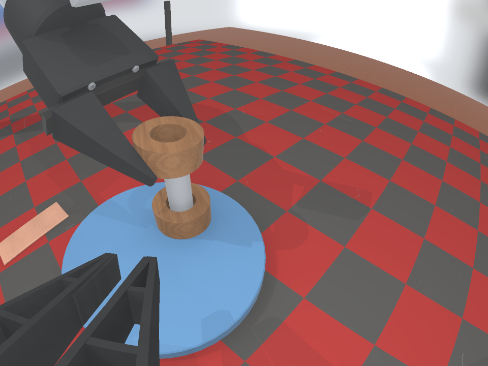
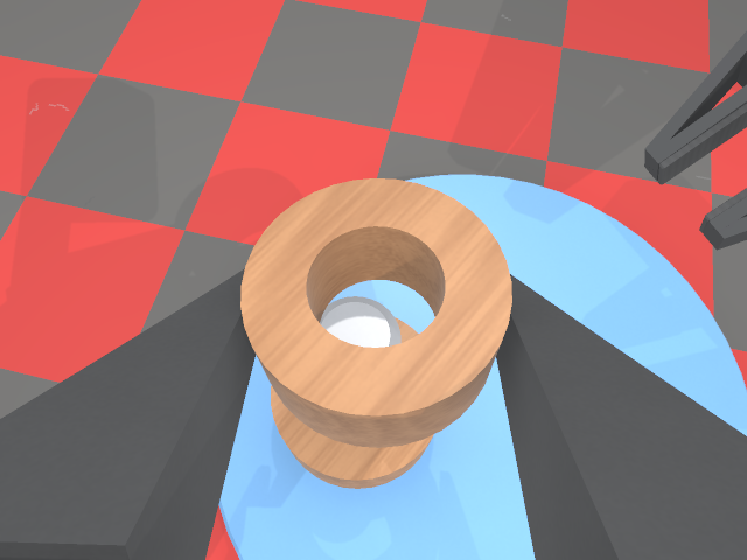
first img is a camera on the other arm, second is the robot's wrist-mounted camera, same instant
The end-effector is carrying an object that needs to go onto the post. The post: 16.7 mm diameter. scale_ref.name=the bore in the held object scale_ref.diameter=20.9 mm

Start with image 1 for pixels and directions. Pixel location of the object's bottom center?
[169, 157]
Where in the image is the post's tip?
[174, 156]
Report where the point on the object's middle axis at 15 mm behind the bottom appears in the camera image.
[168, 135]
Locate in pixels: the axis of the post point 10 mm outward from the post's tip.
[172, 142]
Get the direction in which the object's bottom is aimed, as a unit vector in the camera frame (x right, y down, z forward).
[-0.12, 0.77, 0.63]
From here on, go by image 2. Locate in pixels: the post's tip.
[354, 334]
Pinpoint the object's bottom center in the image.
[378, 331]
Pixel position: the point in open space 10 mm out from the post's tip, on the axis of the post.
[353, 313]
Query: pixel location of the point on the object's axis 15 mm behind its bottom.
[375, 289]
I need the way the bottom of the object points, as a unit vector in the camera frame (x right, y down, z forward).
[0.03, 0.50, 0.86]
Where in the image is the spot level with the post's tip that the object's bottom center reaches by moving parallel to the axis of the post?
[377, 335]
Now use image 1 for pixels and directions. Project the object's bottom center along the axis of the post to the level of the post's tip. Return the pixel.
[169, 159]
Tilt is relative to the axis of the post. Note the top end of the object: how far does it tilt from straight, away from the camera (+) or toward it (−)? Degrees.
-2°
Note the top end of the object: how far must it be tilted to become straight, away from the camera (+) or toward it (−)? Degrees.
2°
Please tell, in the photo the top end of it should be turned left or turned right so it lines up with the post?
left
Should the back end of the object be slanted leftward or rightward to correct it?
It should be slanted leftward.
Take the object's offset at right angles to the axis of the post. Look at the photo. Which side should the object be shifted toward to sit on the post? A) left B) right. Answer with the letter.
B
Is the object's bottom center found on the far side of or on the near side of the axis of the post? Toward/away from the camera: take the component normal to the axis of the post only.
near side
